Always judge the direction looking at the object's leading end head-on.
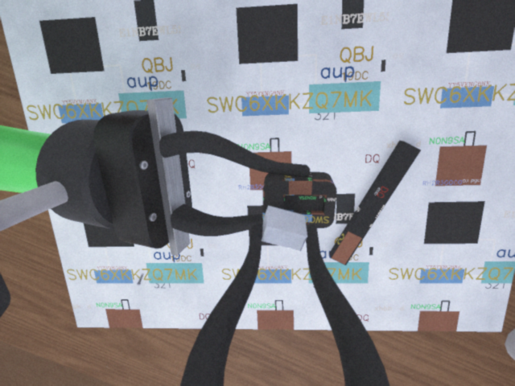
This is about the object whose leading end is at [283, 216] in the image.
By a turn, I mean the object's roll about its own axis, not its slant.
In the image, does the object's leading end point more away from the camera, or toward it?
Away

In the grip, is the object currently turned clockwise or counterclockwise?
Counterclockwise
